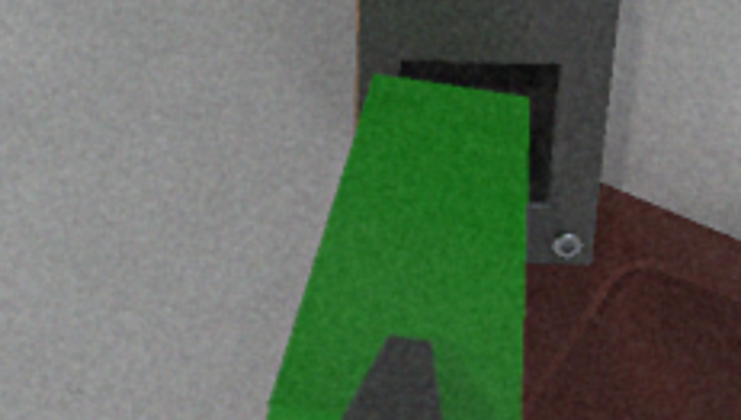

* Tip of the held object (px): [441, 157]
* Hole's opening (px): [476, 135]
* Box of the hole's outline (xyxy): [396, 61, 560, 205]
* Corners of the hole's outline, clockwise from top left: [400, 61], [560, 66], [547, 205], [396, 201]
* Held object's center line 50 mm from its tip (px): [420, 282]
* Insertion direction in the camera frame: [-0.04, -0.49, 0.87]
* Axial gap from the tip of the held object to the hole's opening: 9.6 mm
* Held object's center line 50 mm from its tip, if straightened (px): [449, 302]
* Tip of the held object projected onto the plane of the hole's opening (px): [440, 134]
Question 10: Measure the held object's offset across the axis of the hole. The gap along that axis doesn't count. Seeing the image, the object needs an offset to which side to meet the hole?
The right
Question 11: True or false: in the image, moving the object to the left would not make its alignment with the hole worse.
False
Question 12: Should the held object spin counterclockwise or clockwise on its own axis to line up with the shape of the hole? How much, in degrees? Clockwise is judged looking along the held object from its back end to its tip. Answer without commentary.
Counterclockwise, 5°
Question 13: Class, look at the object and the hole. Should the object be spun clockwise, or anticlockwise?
anticlockwise
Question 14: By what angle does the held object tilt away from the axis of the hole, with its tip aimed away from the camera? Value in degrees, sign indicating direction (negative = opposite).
4
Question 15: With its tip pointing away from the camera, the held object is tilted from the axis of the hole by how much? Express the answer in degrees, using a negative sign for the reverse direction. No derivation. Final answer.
4
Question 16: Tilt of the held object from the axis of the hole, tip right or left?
Right
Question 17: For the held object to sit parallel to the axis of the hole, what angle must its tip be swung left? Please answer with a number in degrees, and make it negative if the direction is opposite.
5
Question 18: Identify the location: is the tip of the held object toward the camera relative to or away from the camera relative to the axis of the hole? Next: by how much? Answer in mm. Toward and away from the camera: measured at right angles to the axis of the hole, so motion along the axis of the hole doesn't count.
Toward, 0.9 mm
